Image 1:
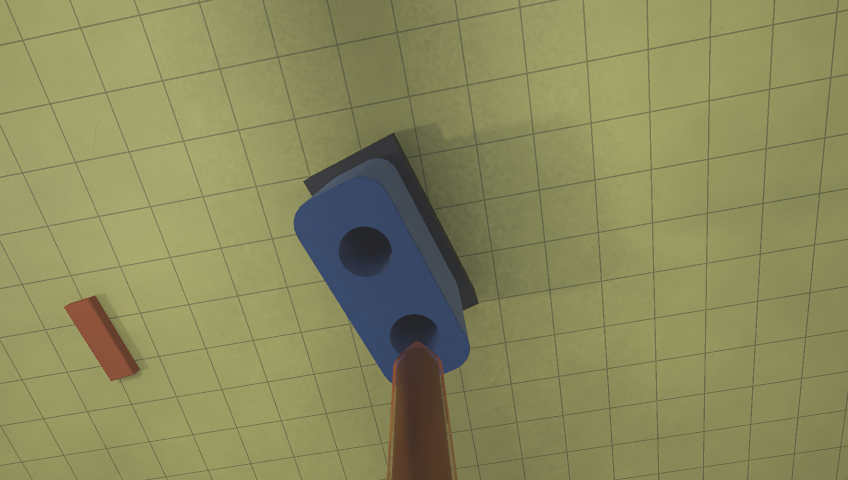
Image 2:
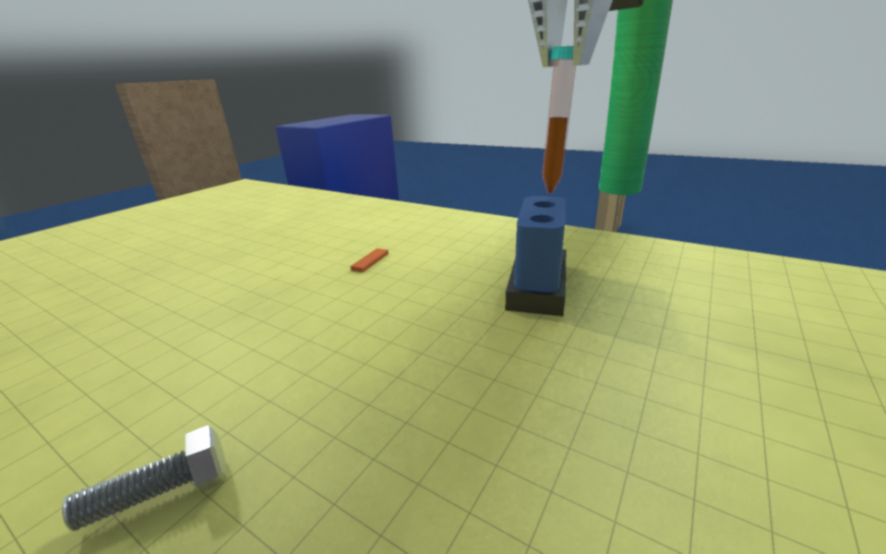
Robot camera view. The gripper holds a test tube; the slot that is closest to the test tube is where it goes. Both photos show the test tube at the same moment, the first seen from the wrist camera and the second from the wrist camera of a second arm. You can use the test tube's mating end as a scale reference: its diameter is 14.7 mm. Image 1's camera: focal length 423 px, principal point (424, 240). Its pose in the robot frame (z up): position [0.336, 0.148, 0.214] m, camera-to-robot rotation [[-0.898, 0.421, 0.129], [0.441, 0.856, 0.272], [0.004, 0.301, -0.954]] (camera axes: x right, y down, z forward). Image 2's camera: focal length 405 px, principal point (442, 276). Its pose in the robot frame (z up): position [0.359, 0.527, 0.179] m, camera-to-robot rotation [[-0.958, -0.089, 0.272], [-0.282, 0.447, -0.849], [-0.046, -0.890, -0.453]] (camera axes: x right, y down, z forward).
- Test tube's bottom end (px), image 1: (417, 346)
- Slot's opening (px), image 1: (414, 336)
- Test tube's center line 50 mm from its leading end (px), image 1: (421, 468)
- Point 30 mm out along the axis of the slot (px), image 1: (412, 387)
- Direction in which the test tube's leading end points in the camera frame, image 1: [-0.03, -0.28, 0.96]
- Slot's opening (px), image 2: (542, 218)
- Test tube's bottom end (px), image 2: (550, 193)
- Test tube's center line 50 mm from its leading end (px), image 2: (558, 123)
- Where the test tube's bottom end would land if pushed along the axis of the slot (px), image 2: (548, 216)
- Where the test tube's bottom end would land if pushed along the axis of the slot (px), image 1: (417, 319)
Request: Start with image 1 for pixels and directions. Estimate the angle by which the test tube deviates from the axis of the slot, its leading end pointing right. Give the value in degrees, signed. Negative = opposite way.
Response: -2
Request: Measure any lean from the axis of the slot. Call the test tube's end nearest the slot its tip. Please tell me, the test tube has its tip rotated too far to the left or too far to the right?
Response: Too far to the left.
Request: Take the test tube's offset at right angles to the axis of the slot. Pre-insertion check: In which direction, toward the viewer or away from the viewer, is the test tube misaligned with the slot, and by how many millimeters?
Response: Toward the viewer, 7.3 mm
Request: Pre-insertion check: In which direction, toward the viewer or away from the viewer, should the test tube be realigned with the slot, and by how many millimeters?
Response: Away from the viewer, 7.3 mm
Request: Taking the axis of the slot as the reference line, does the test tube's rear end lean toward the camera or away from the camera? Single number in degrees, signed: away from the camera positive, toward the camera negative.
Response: -1
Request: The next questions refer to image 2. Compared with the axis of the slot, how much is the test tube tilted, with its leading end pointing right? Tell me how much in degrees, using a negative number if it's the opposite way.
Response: -2
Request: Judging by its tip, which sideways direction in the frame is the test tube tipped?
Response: Left
